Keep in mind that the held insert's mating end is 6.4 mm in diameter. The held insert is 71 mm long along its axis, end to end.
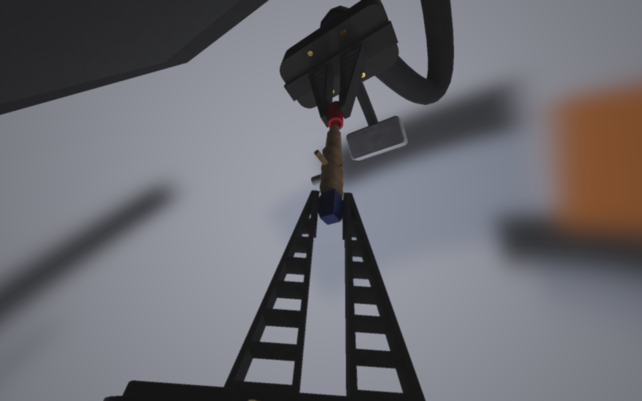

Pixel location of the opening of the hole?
(335, 124)

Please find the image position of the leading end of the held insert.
(334, 128)

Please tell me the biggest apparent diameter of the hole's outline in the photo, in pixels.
10

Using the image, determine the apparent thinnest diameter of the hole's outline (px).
9

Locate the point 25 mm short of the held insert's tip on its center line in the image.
(333, 155)

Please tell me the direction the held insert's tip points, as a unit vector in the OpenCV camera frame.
[0.06, -0.82, 0.58]

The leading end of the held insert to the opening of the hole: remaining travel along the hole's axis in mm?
10 mm

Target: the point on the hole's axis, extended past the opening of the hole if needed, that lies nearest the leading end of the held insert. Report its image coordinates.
(335, 132)

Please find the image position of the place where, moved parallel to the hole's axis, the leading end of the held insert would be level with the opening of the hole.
(334, 119)

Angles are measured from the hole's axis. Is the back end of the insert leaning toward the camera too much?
No

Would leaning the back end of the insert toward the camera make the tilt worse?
No

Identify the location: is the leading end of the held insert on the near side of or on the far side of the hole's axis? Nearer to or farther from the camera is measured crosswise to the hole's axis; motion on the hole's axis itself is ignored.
Near side

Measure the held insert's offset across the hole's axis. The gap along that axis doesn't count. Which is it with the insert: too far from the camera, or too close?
Too close to the camera, 4 mm.
